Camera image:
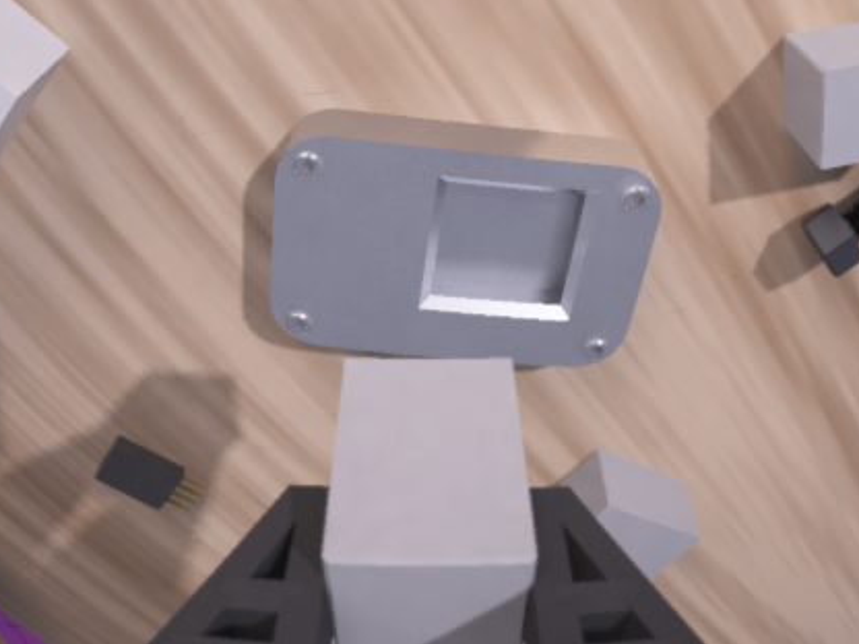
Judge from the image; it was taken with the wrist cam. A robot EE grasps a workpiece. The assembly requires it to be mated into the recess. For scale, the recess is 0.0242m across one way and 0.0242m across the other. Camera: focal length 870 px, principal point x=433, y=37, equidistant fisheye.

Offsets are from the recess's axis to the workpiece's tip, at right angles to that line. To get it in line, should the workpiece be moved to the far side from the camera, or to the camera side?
To the far side from the camera, 13.9 mm.
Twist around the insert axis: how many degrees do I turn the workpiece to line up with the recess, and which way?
7°, clockwise
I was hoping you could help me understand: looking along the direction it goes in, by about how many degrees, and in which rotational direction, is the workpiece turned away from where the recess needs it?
7° counterclockwise
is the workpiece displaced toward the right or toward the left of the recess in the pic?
toward the left
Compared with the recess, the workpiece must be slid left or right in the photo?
Right
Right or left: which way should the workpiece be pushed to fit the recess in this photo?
It should be pushed to the right.
